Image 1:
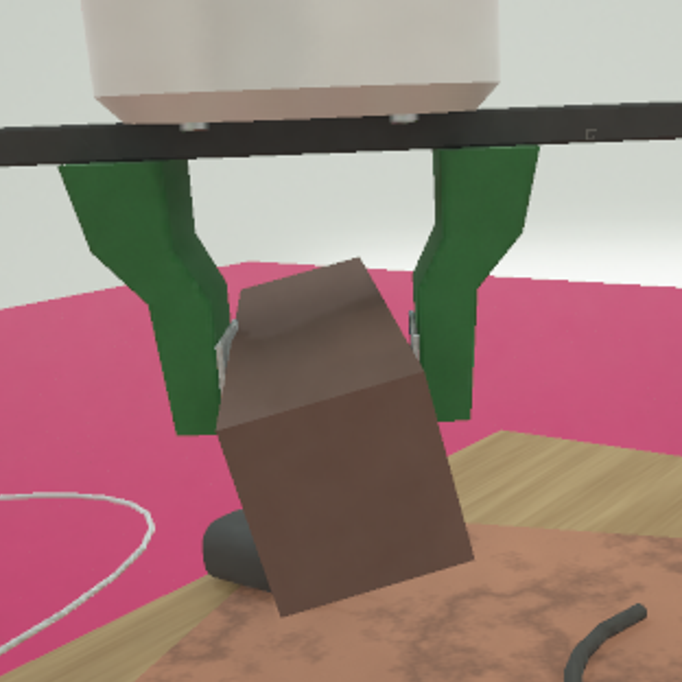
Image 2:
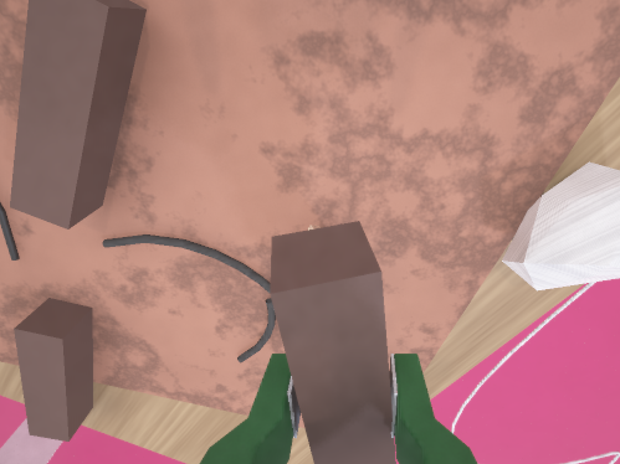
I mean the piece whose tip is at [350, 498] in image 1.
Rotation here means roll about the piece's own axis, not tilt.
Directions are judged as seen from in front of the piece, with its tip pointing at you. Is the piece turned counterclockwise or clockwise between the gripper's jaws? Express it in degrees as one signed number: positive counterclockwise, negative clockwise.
12
